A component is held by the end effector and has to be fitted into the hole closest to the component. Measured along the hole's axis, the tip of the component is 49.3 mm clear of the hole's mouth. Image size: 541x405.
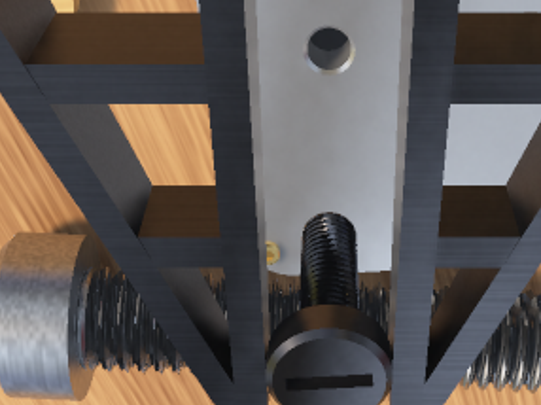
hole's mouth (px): (329, 50)
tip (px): (329, 234)
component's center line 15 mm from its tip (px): (329, 319)
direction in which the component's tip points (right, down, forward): [0.00, -0.61, 0.79]
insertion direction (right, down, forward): [0.00, -0.61, 0.79]
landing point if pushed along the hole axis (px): (327, 51)
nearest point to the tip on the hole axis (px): (331, 233)
